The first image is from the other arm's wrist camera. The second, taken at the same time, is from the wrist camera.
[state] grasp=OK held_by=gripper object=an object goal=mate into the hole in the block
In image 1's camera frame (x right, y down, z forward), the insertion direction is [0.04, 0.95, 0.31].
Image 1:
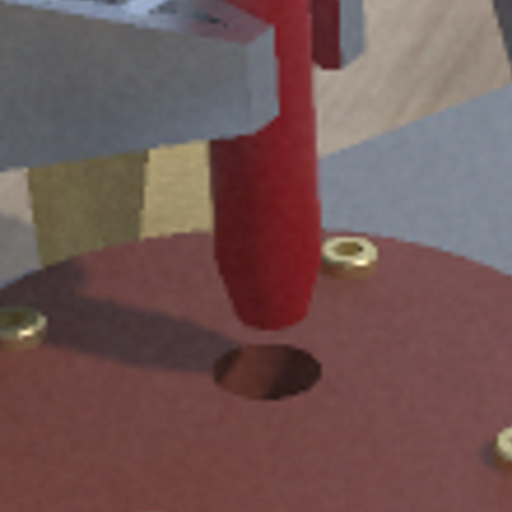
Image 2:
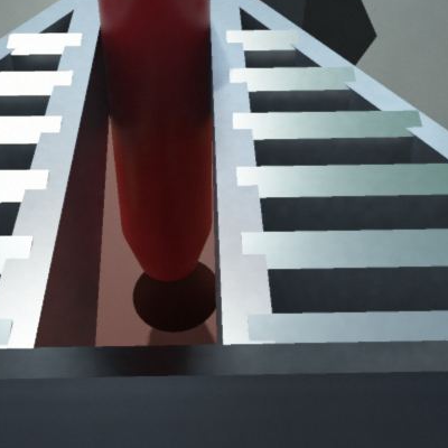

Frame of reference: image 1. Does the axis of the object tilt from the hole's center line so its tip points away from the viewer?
yes
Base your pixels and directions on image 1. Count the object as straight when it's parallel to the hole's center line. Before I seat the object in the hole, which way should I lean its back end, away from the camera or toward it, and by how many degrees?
Away from the camera, by 3 degrees.
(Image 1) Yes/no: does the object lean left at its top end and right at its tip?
yes
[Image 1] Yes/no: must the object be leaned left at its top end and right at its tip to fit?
no
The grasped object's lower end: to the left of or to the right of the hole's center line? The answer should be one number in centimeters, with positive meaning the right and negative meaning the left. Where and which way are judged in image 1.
0.1
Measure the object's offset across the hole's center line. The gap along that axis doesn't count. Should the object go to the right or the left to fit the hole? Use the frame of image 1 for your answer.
It should go to the left.
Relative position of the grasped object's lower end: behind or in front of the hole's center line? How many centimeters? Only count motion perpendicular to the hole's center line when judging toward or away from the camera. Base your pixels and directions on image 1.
0.0 cm
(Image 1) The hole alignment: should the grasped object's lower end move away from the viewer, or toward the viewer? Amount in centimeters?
0.0 cm
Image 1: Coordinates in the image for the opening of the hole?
(266, 371)
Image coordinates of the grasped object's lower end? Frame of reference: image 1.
(271, 310)
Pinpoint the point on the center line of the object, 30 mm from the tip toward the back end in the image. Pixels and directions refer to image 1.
(256, 43)
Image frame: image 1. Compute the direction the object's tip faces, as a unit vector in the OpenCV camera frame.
[0.07, 0.93, 0.36]
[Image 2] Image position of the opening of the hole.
(176, 293)
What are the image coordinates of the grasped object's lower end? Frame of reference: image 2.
(168, 256)
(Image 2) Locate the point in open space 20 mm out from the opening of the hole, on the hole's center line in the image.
(161, 190)
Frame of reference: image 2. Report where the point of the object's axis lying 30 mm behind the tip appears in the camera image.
(158, 74)
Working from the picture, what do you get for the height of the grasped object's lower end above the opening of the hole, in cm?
0.7 cm
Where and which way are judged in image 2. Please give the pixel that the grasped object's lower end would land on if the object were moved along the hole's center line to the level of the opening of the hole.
(173, 289)
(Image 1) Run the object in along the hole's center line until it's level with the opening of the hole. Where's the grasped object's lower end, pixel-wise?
(273, 371)
